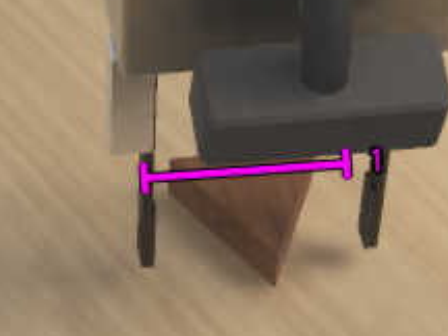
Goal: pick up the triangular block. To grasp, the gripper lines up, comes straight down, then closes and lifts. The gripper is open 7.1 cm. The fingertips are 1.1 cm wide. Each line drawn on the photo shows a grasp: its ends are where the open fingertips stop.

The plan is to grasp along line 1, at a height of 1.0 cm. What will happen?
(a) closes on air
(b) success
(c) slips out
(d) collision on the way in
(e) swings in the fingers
b
